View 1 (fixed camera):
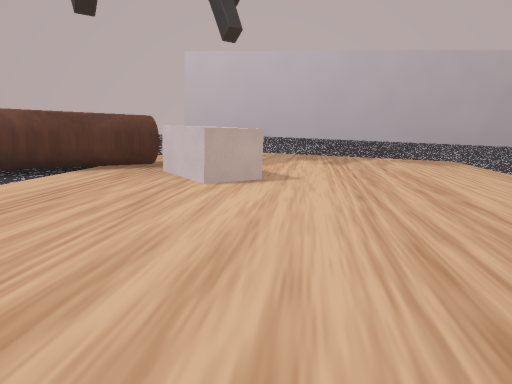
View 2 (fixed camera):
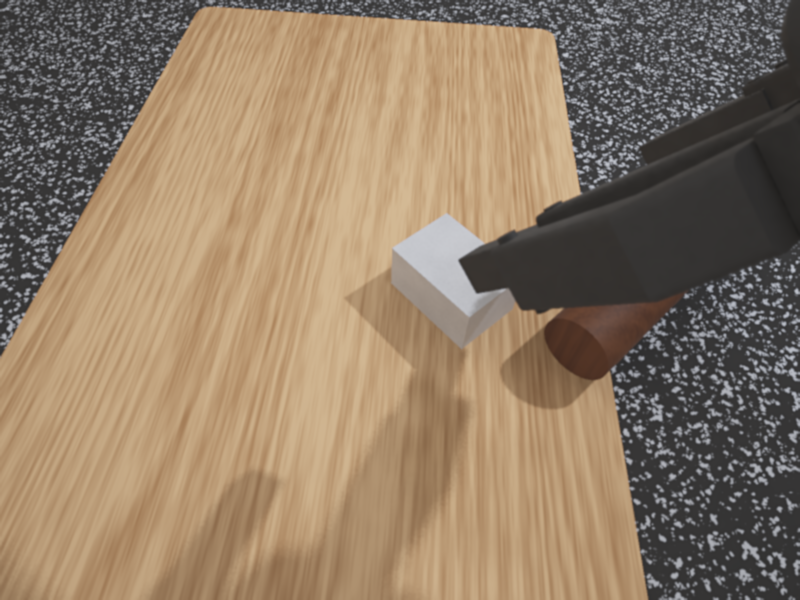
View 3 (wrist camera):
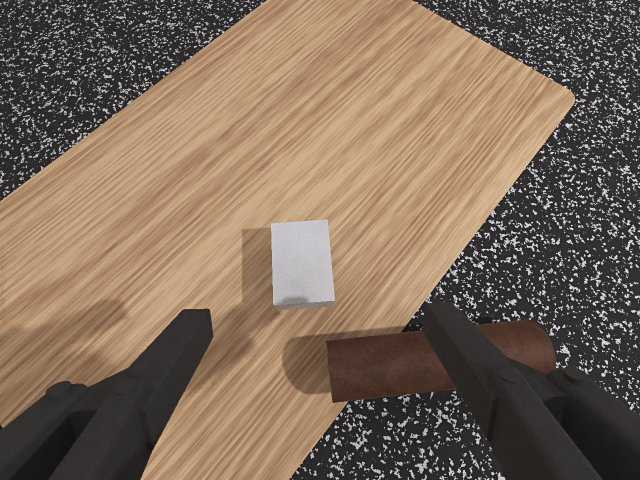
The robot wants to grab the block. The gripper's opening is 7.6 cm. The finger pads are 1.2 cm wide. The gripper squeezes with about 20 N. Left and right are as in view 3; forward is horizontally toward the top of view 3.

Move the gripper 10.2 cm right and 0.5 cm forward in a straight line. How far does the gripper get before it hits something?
All the way
